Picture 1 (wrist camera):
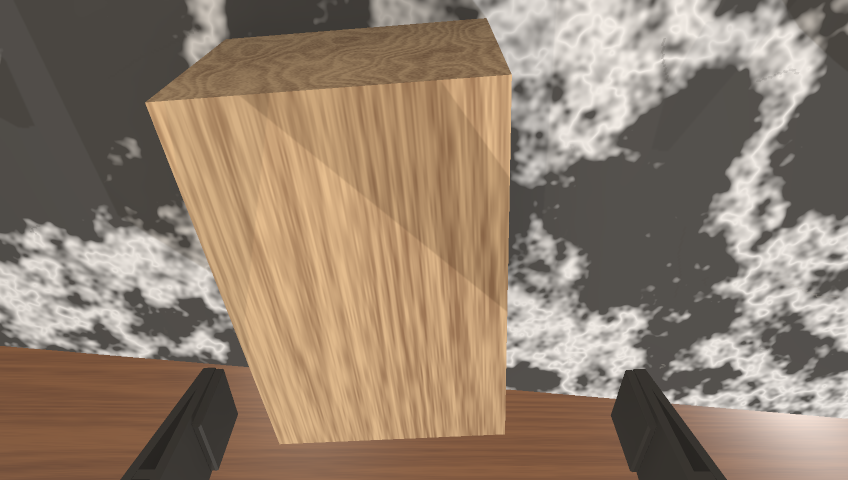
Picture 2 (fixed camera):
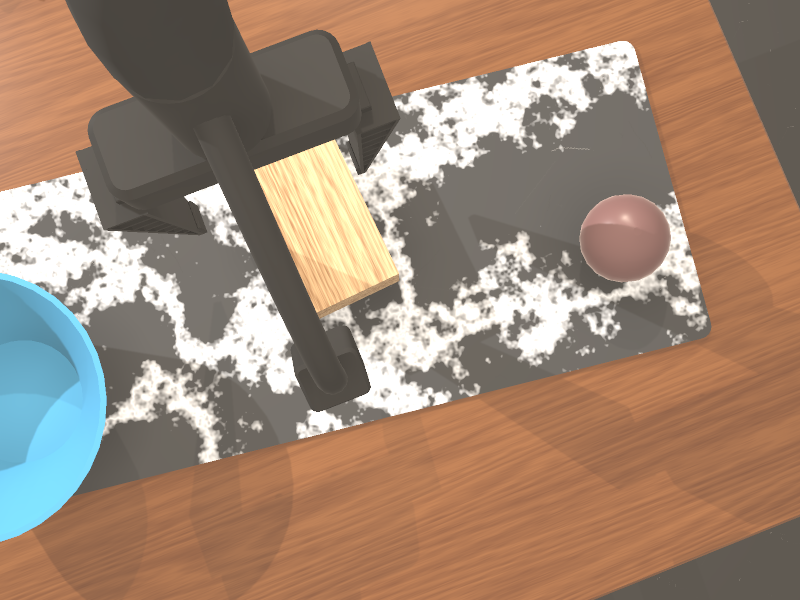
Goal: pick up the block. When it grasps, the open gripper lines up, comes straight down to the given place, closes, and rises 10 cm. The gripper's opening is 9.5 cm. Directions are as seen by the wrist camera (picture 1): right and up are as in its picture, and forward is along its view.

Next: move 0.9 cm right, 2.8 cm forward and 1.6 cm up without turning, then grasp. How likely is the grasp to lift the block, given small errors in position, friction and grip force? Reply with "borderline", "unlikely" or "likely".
unlikely

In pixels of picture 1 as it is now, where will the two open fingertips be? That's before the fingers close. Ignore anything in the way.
(297, 309) and (613, 310)

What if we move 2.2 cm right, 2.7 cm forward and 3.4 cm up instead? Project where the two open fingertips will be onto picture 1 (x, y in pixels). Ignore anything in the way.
(337, 251) and (656, 252)

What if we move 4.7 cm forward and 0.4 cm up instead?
(283, 339) and (564, 339)
